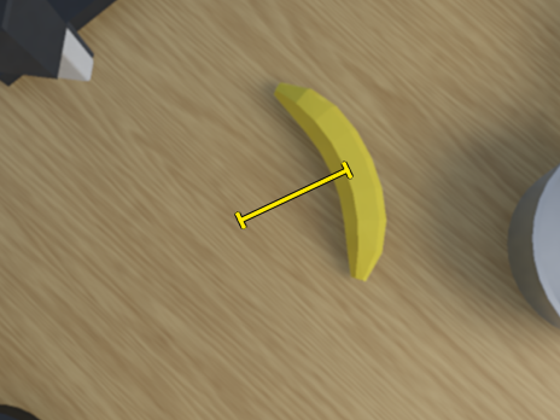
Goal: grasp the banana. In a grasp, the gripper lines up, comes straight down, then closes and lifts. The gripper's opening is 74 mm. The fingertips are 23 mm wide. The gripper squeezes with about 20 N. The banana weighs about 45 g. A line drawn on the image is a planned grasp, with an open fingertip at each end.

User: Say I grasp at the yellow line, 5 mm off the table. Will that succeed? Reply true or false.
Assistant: false
